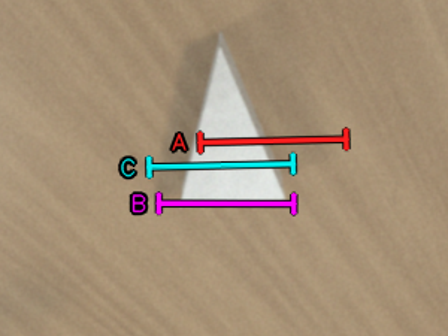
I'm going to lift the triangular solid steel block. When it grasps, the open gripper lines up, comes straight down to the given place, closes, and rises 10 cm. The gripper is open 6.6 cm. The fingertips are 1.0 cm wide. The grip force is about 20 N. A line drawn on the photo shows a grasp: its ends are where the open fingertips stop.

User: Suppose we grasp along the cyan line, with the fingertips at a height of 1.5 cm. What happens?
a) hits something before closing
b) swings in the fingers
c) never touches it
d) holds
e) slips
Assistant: d
